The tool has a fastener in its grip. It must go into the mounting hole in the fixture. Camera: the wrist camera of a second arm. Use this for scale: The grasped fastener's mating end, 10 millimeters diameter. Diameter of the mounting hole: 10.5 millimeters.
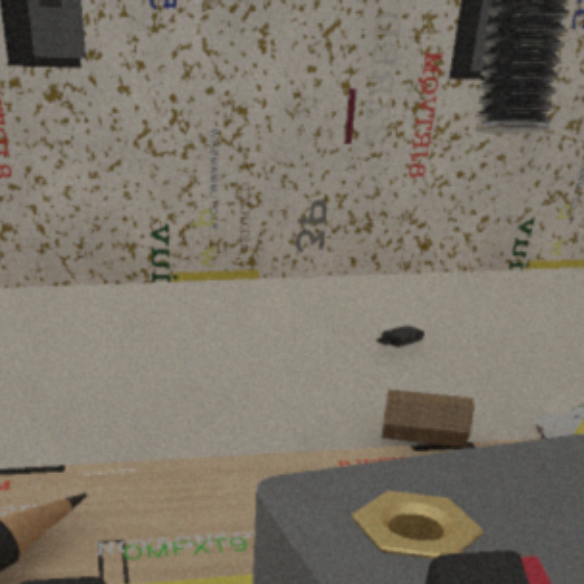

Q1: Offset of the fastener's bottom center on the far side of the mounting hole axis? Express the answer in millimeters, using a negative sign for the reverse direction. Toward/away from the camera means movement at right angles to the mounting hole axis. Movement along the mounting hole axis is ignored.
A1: -3

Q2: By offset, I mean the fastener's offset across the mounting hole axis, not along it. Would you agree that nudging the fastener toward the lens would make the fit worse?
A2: Yes

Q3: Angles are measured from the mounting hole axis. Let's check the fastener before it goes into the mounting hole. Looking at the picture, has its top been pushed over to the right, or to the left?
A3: Left

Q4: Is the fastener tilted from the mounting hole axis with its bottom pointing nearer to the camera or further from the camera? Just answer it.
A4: Nearer

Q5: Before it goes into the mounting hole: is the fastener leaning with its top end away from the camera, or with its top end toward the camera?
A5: away

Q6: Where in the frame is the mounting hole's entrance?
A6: (417, 520)

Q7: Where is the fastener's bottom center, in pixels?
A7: (511, 130)

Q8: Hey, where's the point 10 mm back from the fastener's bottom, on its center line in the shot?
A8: (524, 38)

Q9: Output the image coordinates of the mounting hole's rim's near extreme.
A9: (414, 535)

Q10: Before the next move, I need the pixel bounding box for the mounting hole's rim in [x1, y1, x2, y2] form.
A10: [389, 506, 445, 536]

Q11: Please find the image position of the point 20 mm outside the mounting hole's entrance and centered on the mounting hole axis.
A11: (436, 421)

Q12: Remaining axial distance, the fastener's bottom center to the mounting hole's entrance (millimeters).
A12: 63 mm

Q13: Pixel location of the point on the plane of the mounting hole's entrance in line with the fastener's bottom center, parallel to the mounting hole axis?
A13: (429, 530)
